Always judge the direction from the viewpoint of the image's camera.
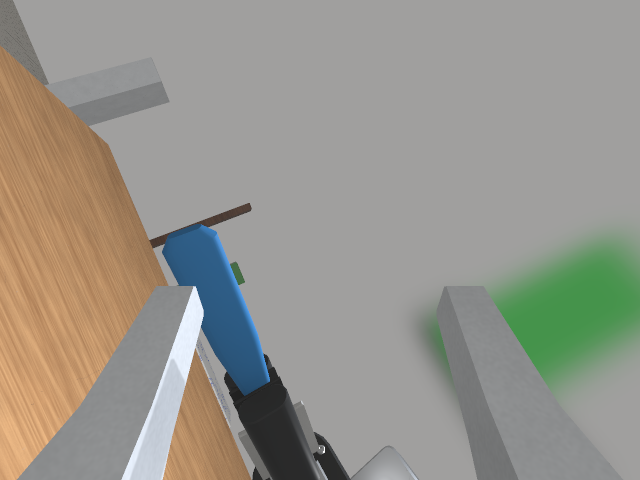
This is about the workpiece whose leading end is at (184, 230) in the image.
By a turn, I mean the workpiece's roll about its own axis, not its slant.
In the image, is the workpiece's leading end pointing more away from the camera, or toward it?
toward
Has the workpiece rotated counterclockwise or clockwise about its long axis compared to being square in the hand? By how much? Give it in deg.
clockwise, 5.5°
